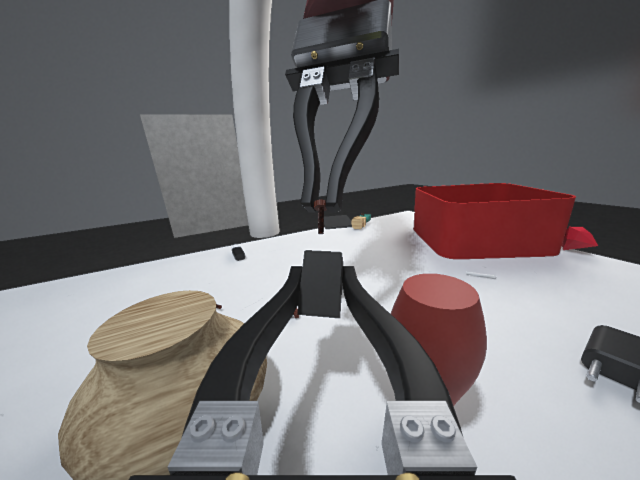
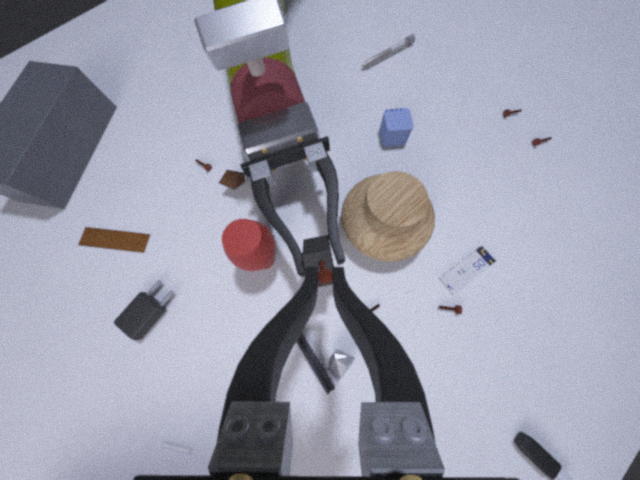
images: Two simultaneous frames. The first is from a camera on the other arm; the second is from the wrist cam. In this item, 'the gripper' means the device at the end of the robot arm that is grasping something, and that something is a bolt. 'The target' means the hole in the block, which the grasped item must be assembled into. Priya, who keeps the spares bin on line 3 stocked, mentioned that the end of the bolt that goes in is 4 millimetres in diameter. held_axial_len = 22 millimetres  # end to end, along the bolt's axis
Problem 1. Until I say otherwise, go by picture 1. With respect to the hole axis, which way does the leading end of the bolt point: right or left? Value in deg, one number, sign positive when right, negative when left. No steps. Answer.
4

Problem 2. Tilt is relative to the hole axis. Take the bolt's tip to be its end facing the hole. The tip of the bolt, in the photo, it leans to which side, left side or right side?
right

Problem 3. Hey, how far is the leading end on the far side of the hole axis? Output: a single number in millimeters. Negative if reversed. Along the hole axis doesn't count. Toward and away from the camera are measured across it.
-5.7

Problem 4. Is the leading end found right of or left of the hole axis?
Left

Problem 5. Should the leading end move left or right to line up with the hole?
Right
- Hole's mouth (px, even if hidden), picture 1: [321, 254]
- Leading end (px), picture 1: [320, 233]
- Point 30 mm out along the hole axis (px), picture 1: [325, 211]
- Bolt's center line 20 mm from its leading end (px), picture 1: [321, 205]
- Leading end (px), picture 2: [321, 263]
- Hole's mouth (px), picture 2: [321, 263]
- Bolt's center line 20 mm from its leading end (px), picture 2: [325, 276]
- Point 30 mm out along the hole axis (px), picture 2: [323, 283]
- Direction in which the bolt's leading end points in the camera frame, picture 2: [-0.12, -0.35, 0.93]
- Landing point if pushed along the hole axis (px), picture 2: [321, 256]
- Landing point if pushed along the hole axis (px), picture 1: [319, 251]
